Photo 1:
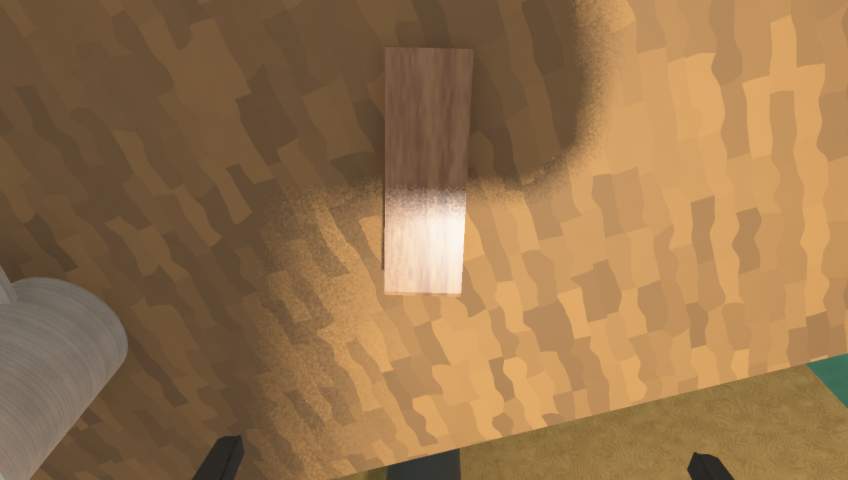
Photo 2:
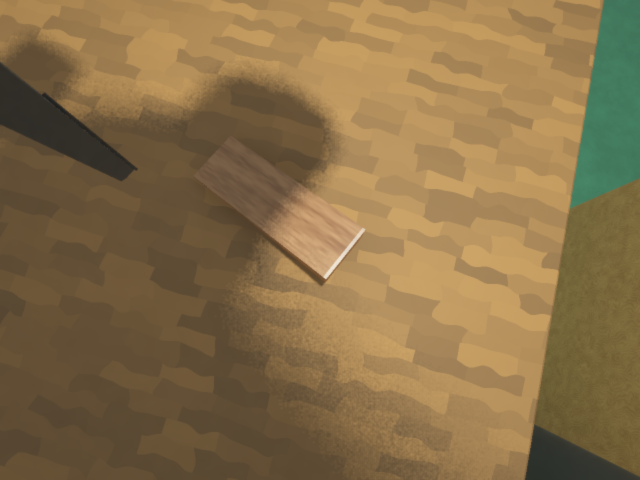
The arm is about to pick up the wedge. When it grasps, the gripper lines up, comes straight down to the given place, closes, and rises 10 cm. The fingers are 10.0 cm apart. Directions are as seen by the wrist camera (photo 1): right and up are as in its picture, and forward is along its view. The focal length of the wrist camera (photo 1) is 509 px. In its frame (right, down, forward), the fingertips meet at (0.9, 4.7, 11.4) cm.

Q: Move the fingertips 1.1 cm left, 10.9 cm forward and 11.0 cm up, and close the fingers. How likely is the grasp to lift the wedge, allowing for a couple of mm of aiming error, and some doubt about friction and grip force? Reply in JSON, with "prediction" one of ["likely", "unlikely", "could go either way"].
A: {"prediction": "could go either way"}
